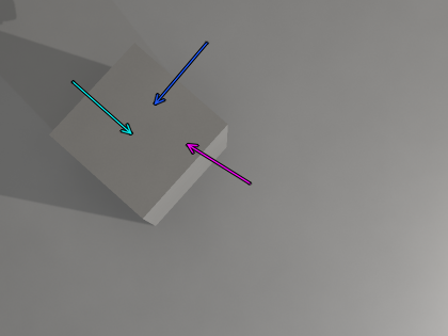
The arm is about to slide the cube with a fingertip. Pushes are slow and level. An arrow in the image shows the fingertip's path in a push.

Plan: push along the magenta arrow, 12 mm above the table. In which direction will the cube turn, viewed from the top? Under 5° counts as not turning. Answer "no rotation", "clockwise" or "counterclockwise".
counterclockwise
